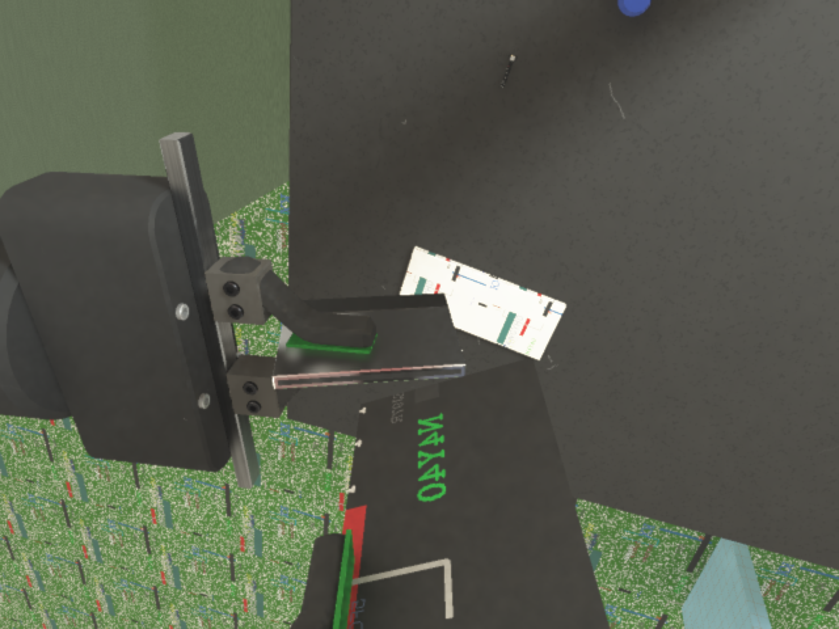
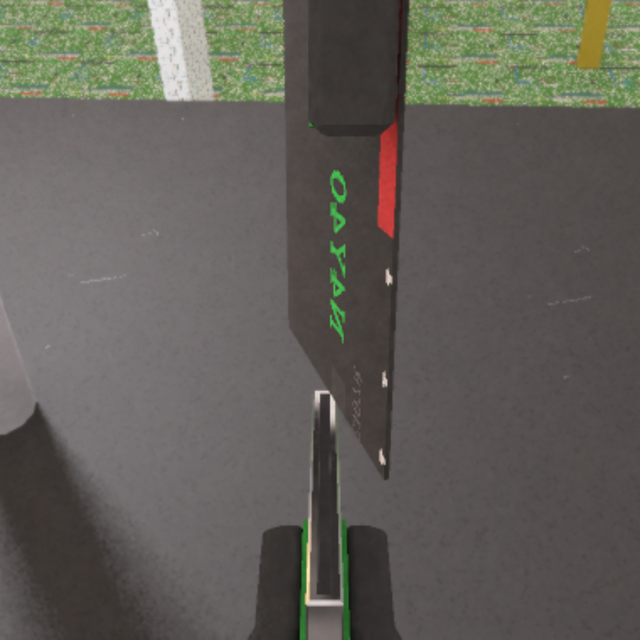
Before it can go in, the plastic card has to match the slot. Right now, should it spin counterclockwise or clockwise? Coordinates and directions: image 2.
clockwise
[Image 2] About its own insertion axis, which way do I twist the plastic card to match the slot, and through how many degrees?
Clockwise, through 19 degrees.
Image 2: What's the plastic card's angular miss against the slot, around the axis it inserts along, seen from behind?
19 degrees counterclockwise
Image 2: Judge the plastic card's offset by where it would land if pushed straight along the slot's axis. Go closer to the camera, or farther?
Closer.
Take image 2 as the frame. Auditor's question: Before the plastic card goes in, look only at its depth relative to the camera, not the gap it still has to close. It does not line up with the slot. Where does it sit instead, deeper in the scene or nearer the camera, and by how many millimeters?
Deeper in the scene, 22.0 mm
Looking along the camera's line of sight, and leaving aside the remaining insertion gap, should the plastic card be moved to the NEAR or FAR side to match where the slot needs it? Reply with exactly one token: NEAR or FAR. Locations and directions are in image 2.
NEAR
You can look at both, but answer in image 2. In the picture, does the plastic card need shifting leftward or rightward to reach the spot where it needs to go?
It needs shifting leftward.
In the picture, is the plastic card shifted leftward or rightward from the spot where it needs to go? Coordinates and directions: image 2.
It's shifted rightward.
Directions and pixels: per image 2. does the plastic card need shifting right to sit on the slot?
no
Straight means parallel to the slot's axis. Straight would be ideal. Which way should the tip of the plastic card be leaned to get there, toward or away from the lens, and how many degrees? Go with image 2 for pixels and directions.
Toward the lens, 6°
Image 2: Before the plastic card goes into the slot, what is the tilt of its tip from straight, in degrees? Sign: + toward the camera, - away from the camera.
-6°
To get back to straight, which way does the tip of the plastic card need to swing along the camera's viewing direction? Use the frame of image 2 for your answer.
Toward the camera
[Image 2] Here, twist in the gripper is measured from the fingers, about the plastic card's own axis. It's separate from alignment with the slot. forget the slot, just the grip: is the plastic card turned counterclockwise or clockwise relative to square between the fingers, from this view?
counterclockwise
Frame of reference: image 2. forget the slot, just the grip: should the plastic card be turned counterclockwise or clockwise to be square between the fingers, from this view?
clockwise
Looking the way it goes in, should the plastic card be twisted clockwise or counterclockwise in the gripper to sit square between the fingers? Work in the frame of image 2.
It should be twisted clockwise in the gripper.
